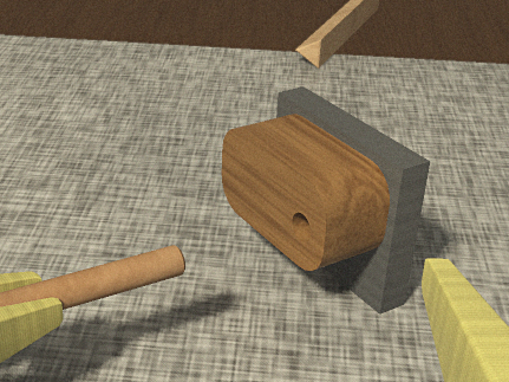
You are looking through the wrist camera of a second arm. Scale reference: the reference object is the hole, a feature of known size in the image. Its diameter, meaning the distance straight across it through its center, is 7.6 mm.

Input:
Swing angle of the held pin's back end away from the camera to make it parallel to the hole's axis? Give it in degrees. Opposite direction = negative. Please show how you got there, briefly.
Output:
Tip at (179, 259)
30 mm back along its center line: (53, 295)
If it were straight, that would be at (56, 298)
The difference has a component of 1.8 px farther from the camera
At about 1.28 px/mm, that's 1.8 / 1.28 = 1.4 mm
Its back end leans asin(1.4 / 30) = 3° that way, so its tip points closer to the camera
Answer: -3
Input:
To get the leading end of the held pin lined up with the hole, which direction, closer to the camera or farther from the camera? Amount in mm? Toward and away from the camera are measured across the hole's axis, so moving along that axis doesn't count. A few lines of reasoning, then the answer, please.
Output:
Tip at (179, 259), hole at (301, 227)
Gap along the axis ≈ 33.2 mm
Pushed straight in, it lands at (298, 221)
Its miss has a component of 1.0 px farther from the camera
Scale that way ≈ 2.2 px/mm
Offset = 1.0 / 2.2 = 0.5 mm
Answer: Closer, 0.5 mm
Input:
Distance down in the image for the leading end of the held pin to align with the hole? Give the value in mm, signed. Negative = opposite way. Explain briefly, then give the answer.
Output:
Tip at (179, 259), hole at (301, 227)
Gap along the axis ≈ 33.2 mm
Pushed straight in, it lands at (298, 221)
Its miss has a component of 6.5 px up in the image
Scale that way ≈ 4.11 px/mm
Offset = 6.5 / 4.11 = 1.6 mm
Answer: +1.6
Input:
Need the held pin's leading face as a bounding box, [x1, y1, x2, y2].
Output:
[174, 247, 185, 271]
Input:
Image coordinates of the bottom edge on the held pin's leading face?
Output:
(183, 271)
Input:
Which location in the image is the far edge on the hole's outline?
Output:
(293, 230)
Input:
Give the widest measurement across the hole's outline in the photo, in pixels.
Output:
31 px
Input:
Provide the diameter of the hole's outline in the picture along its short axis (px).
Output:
17 px
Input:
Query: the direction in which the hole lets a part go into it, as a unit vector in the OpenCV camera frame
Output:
[0.86, -0.27, 0.44]
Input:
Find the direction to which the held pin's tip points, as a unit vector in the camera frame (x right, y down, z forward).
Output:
[0.89, -0.24, 0.40]
